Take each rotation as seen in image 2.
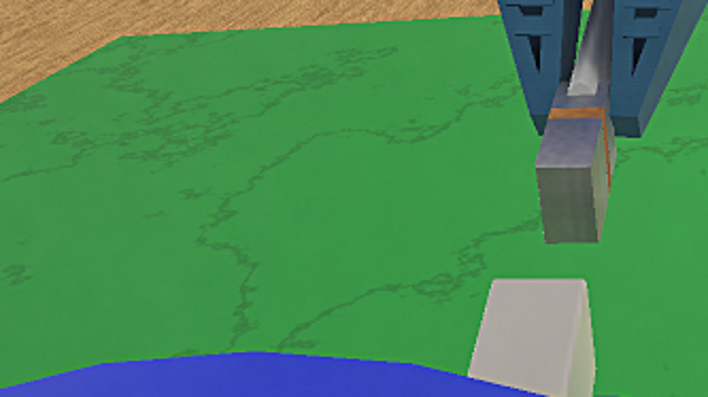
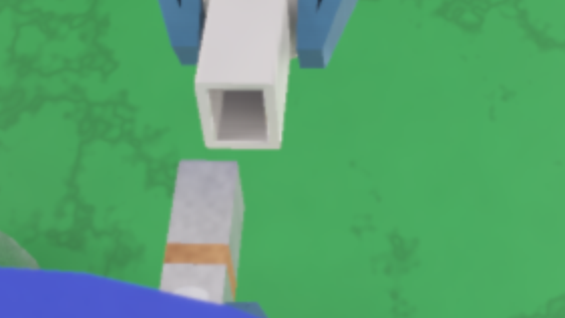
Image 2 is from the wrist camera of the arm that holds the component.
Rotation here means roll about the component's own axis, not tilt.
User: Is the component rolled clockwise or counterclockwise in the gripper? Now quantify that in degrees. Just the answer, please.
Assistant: 3.1° clockwise

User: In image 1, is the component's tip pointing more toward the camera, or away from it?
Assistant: toward
